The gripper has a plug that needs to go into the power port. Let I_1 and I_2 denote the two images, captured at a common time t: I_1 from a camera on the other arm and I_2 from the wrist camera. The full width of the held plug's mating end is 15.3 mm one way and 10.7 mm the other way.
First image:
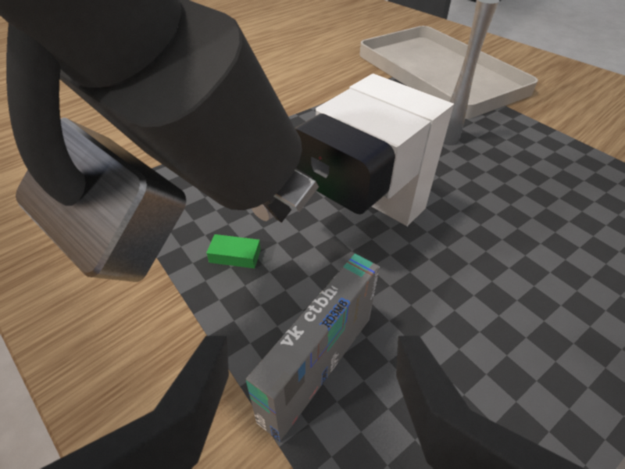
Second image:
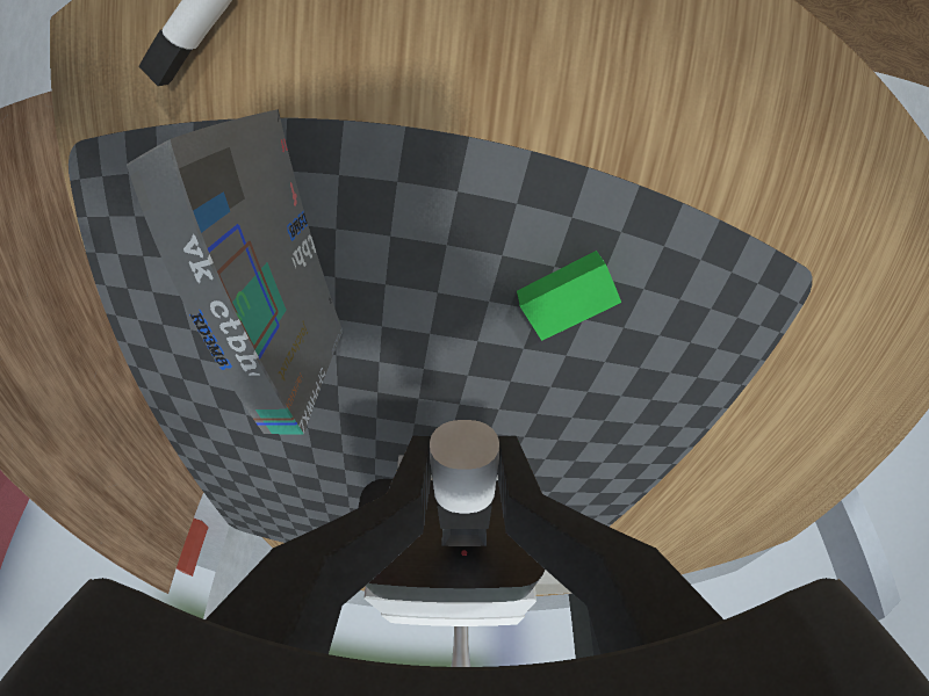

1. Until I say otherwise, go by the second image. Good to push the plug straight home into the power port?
Yes. It's lined up and straight, so push it straight in.
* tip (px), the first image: x=304, y=178
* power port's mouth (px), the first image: x=320, y=168
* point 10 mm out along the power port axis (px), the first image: x=310, y=174
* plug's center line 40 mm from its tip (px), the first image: x=260, y=209
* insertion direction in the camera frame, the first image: [0.66, -0.54, 0.52]
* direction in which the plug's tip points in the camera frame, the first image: [0.66, -0.54, 0.52]
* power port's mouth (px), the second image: x=464, y=532
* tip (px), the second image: x=464, y=514
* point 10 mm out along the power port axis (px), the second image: x=464, y=521
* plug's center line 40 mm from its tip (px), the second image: x=464, y=446
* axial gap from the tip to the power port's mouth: 0.0161 m
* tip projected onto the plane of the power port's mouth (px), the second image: x=464, y=532
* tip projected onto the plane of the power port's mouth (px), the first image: x=319, y=167
